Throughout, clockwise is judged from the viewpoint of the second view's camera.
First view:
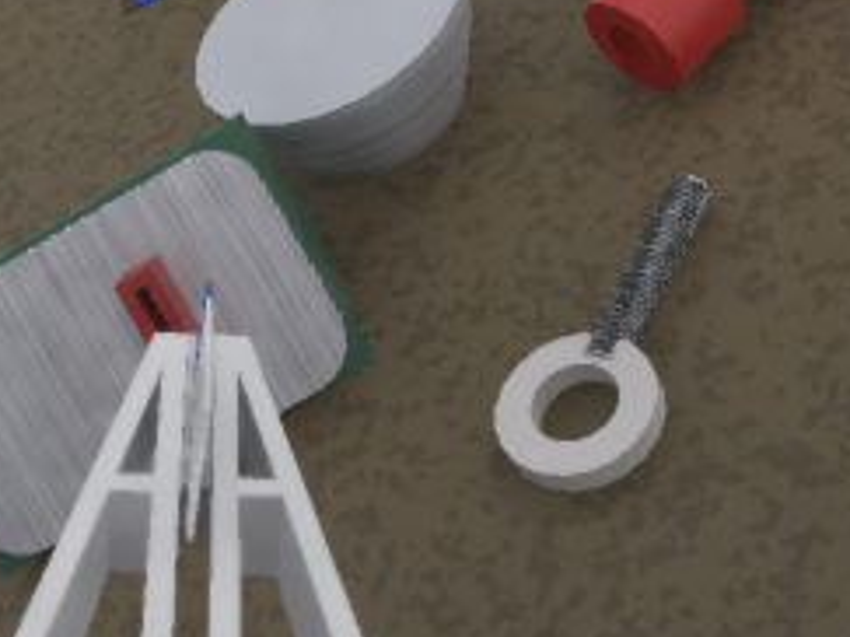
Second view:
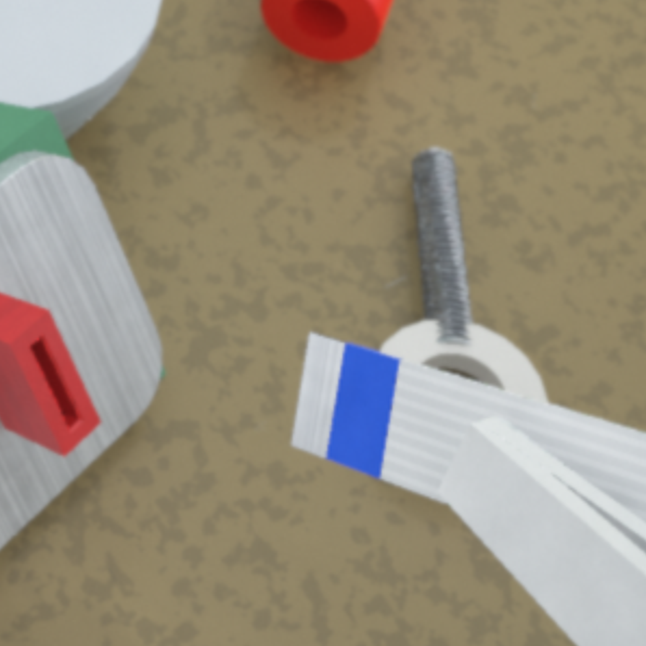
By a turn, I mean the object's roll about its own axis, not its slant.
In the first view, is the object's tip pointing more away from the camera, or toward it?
away
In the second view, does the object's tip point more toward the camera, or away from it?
away
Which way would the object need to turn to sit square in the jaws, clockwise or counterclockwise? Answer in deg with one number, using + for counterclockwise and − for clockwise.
6
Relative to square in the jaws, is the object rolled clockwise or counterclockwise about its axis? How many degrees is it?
6° clockwise
